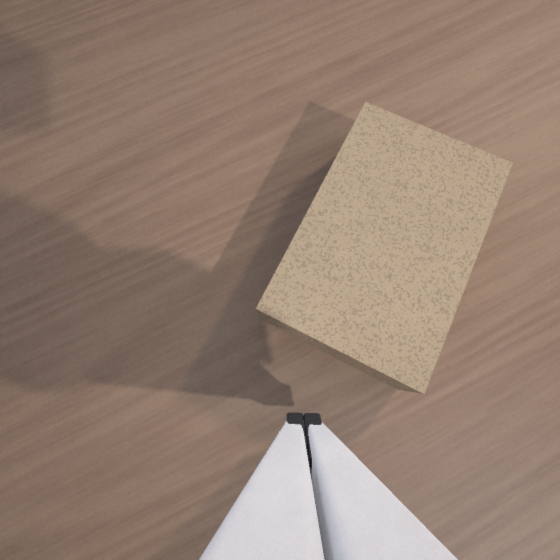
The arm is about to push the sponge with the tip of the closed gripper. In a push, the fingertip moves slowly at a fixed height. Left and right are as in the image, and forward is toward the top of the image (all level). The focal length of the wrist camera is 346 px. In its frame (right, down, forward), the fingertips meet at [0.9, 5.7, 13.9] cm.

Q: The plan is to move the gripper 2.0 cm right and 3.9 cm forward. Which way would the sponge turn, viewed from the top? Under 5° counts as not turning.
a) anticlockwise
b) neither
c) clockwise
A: b
